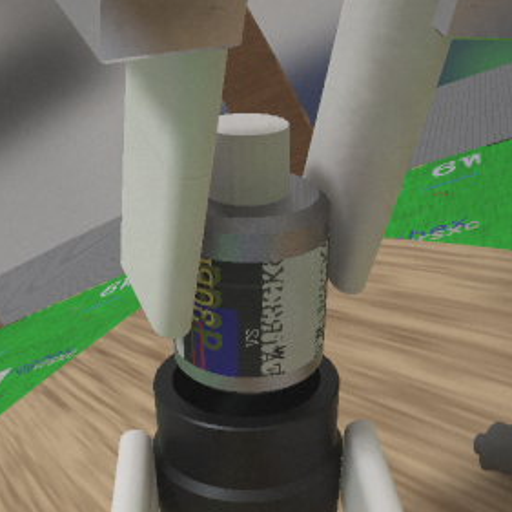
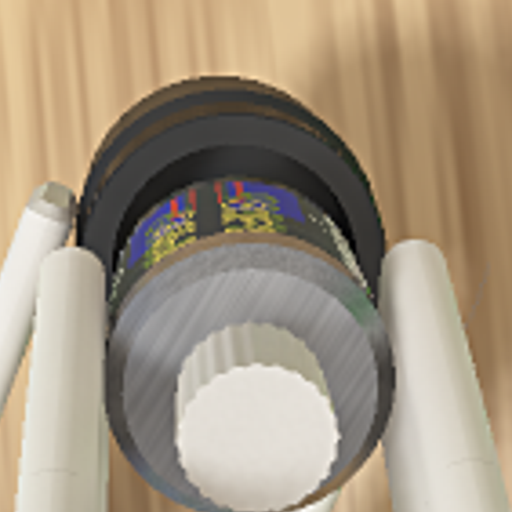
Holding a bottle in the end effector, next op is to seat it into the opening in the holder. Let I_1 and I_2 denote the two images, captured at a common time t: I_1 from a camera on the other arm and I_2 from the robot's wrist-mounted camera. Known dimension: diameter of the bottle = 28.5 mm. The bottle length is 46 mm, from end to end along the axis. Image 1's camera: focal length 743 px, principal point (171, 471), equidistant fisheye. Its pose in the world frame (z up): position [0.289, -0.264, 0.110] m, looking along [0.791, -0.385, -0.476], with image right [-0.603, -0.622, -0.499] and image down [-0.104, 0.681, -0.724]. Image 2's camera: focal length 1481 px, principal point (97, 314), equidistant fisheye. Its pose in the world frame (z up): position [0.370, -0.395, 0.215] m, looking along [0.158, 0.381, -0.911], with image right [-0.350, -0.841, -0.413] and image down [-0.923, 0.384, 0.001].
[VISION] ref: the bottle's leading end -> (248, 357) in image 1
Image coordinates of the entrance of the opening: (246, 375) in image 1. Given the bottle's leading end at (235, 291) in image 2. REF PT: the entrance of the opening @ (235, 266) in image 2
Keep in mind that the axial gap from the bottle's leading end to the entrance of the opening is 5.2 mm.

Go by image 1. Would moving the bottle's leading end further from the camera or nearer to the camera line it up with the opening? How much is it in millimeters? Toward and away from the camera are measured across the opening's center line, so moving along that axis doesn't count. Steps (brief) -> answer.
Image 1: leading end at (248, 357), opening at (246, 375)
Image 2: leading end at (235, 291), opening at (235, 266)
Let g be the gap along the axis, d the offset away from image 1's camera, and s the offset to the right in image 1
s ≈ 0.5 mm
In image 1 it looks 3.5 mm out along the axis: 0.86 g + 0.51 d = 3.5
In image 2 it looks 2.8 mm out along the axis: 0.21 g - 0.74 d + 0.64 s = 2.8
Solving: g = 5.2 mm, d = -1.9 mm
So: Further, 1.9 mm
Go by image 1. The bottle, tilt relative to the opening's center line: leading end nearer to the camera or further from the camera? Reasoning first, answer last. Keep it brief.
Leading end at (248, 357)
30 mm back along its center line: (247, 212)
If it were straight, that would be at (244, 208)
The difference has a component of 3.6 px nearer to the camera
At about 1.77 px/mm, that's 3.6 / 1.77 = 2.0 mm
Its rear end leans asin(2.0 / 30) = 4° that way, so its leading end points further from the camera
So: Further
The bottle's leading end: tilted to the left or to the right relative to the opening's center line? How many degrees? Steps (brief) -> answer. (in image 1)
Leading end at (248, 357)
30 mm back along its center line: (247, 212)
If it were straight, that would be at (244, 208)
The difference has a component of 2.9 px to the right
At about 5.77 px/mm, that's 2.9 / 5.77 = 0.5 mm
Its rear end leans asin(0.5 / 30) = 1° that way, so its leading end points to the left
So: Left, 1°
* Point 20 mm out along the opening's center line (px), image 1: (243, 283)
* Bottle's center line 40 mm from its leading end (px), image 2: (254, 415)
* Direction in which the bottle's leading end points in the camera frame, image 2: [0.04, -0.30, 0.95]
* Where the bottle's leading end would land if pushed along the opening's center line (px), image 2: (232, 282)
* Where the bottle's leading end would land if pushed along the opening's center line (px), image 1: (249, 380)
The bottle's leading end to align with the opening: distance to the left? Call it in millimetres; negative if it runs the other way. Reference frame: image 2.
-0.3
